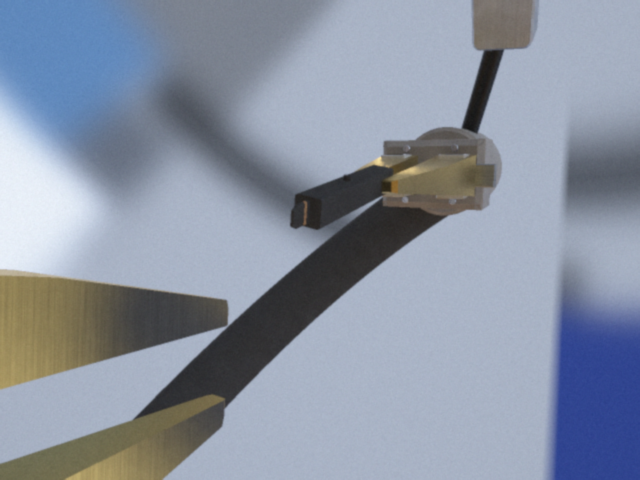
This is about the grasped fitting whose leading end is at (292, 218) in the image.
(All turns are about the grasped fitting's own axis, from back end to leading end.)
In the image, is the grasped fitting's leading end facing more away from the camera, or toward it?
Toward

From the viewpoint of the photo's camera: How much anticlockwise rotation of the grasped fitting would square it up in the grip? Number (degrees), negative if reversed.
10

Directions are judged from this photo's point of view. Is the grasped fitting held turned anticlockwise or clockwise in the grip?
Clockwise

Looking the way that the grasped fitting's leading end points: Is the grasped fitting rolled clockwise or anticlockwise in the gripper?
Anticlockwise

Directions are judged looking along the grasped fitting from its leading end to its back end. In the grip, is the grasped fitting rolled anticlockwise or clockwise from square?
Clockwise
